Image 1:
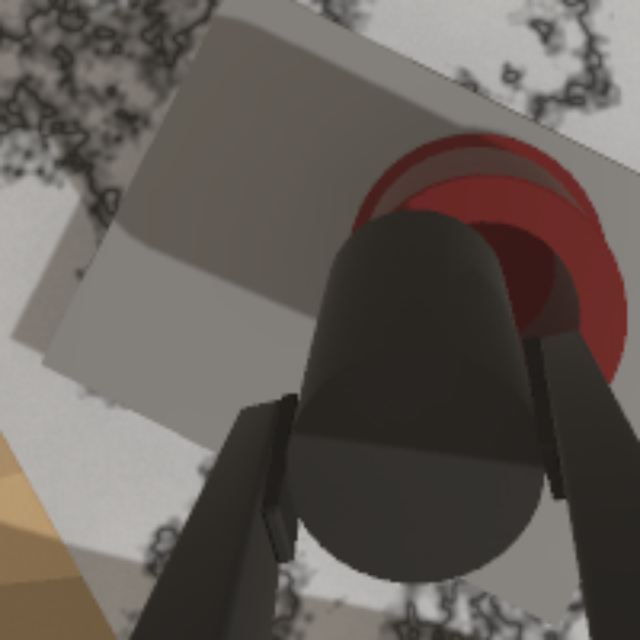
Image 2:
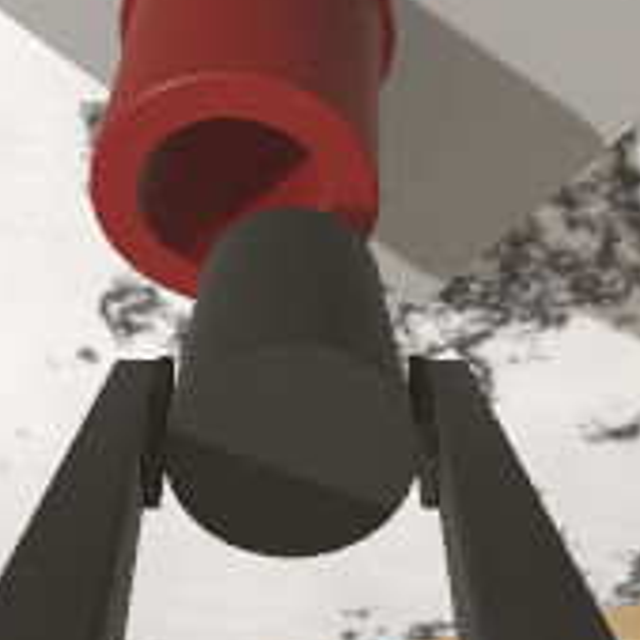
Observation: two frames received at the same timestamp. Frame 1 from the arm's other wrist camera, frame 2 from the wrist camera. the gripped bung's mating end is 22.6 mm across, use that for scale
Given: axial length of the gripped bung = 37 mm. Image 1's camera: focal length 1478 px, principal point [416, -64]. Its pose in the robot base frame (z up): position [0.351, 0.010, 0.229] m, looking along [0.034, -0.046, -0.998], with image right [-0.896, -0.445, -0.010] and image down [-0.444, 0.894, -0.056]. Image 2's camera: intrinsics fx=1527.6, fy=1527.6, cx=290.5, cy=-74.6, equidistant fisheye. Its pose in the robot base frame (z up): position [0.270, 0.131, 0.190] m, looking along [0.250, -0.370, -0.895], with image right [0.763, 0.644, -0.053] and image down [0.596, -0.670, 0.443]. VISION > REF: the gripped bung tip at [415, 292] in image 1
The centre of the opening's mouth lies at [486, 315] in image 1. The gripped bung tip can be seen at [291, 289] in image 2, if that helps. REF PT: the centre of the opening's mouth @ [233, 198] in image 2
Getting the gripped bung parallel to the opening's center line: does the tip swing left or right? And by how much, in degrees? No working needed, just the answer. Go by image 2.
2° right
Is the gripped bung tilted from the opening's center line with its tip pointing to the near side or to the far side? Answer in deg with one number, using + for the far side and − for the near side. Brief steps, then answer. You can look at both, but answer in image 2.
Tip at [291, 289]
30 mm back along its center line: [291, 419]
If it were straight, that would be at [275, 478]
The difference has a component of 53.3 px to the near side
At about 6.93 px/mm, that's 53.3 / 6.93 = 7.7 mm
Its tail end leans asin(7.7 / 30) = 15° that way, so its tip points to the far side
Final answer: 15
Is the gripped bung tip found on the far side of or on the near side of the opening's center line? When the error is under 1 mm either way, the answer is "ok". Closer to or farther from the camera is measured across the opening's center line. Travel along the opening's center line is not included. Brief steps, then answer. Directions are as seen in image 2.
Tip at [291, 289], opening at [233, 198]
Gap along the axis ≈ 8.8 mm
Pushed straight in, it lands at [294, 242]
Its miss has a component of 36.8 px to the far side
Scale that way ≈ 6.63 px/mm
Offset = 36.8 / 6.63 = 5.6 mm
Final answer: Far side
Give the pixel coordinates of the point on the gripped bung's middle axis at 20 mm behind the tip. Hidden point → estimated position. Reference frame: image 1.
[415, 377]
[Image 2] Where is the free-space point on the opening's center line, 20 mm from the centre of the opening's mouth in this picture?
[217, 308]
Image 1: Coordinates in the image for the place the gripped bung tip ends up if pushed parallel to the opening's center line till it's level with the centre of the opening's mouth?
[416, 279]
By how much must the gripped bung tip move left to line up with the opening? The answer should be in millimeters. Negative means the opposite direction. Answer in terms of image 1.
-8.6
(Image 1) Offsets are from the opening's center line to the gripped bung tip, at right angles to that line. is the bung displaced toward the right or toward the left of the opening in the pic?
toward the left
